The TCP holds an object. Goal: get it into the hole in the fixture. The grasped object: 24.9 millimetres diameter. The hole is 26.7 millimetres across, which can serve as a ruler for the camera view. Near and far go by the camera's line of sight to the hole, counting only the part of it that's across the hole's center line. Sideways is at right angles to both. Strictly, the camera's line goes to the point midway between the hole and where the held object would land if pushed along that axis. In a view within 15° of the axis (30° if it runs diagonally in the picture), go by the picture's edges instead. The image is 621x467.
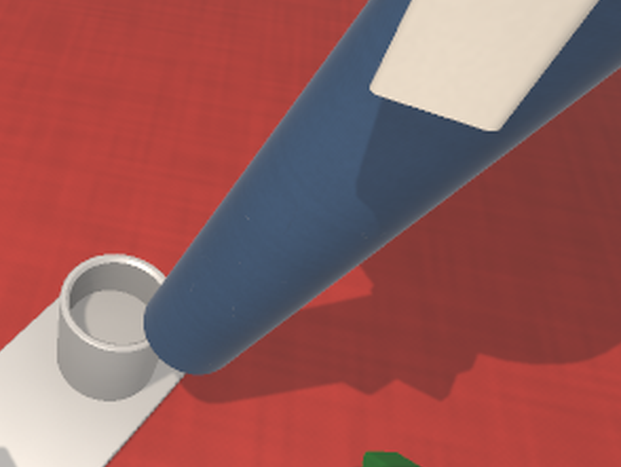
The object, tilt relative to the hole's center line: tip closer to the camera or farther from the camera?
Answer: Farther

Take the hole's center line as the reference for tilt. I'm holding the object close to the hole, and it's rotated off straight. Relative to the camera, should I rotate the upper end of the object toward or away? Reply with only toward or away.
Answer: away

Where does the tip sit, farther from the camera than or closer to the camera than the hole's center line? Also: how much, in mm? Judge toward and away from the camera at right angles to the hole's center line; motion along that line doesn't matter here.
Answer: Closer, 5.4 mm

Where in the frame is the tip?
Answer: [190, 328]

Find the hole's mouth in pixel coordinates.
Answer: [118, 299]

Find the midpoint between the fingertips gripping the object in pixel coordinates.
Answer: [487, 10]

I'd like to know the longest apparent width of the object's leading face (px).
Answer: 100 px

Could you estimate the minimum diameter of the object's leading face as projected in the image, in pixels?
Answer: 83 px

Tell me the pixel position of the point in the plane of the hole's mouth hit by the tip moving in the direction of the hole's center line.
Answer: [186, 338]
